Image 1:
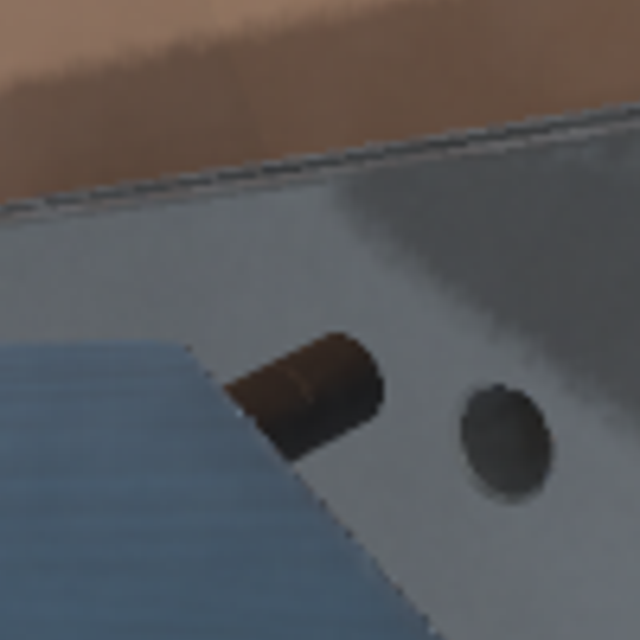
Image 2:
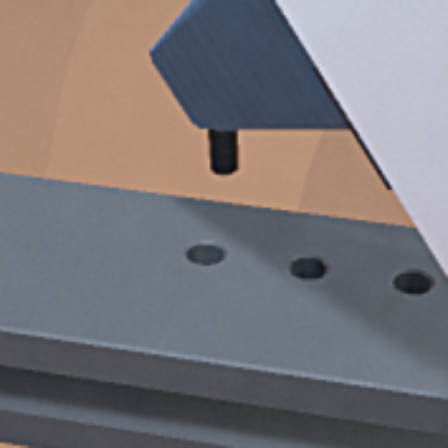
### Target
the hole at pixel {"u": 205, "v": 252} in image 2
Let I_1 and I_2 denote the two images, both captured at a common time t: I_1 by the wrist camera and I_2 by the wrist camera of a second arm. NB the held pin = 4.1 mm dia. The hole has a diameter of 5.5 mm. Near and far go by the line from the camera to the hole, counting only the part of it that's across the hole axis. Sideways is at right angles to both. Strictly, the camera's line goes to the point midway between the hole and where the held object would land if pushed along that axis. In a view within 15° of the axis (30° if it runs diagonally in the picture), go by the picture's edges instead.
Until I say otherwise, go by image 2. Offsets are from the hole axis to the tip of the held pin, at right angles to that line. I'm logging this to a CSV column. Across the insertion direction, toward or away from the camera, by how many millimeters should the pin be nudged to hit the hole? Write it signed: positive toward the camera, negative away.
5.5

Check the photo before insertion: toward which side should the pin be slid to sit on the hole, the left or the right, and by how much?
The left, 2.2 mm

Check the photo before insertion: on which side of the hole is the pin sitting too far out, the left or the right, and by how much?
The right, 2.2 mm

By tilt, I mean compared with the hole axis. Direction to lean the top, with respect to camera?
Away from the camera.
